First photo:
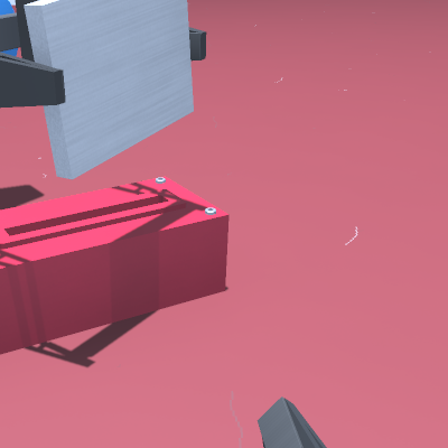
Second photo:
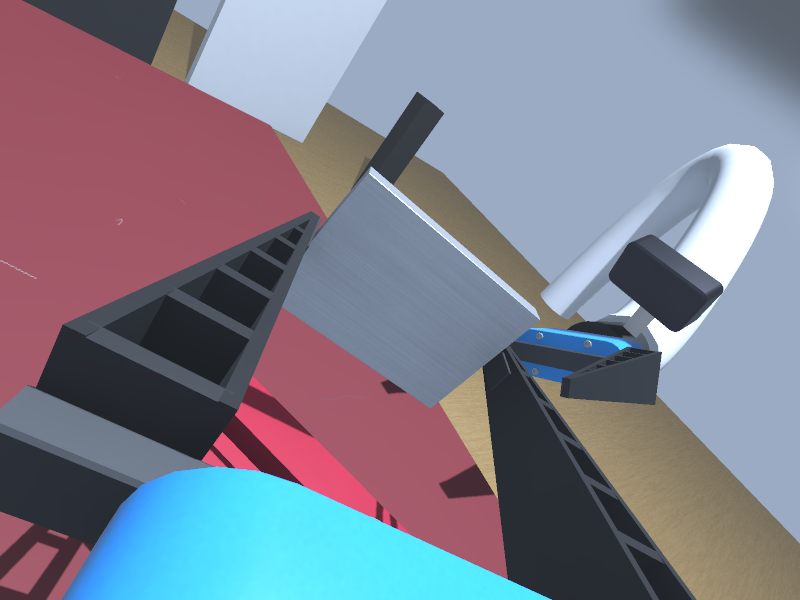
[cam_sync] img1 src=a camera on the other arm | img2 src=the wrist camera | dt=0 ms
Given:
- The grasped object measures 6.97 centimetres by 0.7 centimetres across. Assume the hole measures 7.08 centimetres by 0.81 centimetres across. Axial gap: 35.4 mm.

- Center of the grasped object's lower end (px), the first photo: [130, 141]
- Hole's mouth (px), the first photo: [89, 214]
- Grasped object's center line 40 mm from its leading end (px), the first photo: [116, 18]
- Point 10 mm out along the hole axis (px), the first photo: [87, 191]
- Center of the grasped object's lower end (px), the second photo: [355, 350]
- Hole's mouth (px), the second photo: [272, 467]
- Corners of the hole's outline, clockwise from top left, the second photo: [186, 394], [205, 384], [358, 541], [346, 561]
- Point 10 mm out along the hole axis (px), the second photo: [287, 449]
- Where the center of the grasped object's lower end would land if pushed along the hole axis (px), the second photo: [303, 414]
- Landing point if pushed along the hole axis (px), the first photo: [134, 234]
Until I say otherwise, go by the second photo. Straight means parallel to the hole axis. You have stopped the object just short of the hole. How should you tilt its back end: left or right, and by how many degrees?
Left, 6°
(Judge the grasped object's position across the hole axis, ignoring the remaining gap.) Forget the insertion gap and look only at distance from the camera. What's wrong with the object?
Too far from the camera.
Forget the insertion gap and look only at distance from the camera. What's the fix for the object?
Move it toward the camera.
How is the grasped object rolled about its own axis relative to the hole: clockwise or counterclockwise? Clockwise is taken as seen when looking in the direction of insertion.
Counterclockwise
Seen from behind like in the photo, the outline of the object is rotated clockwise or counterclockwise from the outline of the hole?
counterclockwise
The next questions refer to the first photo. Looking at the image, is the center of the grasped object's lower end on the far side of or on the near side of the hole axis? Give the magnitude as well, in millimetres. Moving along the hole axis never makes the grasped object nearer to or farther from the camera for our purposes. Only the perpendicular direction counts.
Near side, 22.0 mm
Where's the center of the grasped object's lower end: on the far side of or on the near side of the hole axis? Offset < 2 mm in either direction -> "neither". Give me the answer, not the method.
Near side
